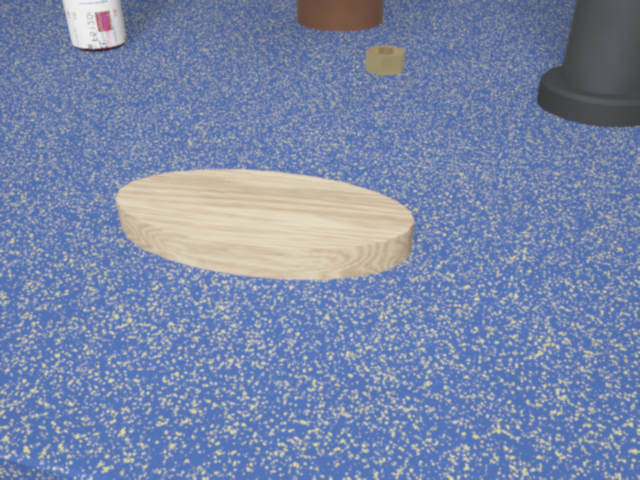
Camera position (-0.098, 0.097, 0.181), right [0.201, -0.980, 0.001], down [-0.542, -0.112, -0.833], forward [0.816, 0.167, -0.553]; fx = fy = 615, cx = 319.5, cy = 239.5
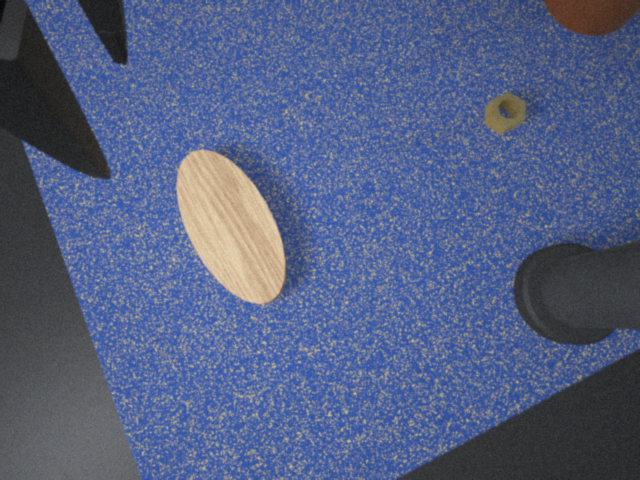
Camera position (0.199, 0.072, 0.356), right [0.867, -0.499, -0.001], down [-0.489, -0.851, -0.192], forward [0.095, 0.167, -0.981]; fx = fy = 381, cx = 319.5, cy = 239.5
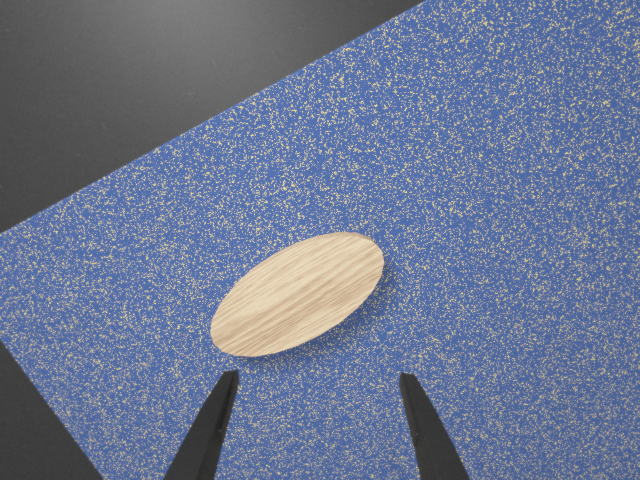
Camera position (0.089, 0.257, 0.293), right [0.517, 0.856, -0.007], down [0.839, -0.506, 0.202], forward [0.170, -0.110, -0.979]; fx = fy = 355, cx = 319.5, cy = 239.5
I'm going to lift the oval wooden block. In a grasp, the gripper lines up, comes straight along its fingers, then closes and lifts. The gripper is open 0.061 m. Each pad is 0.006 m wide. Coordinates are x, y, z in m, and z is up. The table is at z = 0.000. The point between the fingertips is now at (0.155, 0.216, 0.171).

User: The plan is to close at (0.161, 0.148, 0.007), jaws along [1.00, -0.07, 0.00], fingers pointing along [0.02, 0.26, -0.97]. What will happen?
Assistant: A finger hits the oval wooden block on the way in.
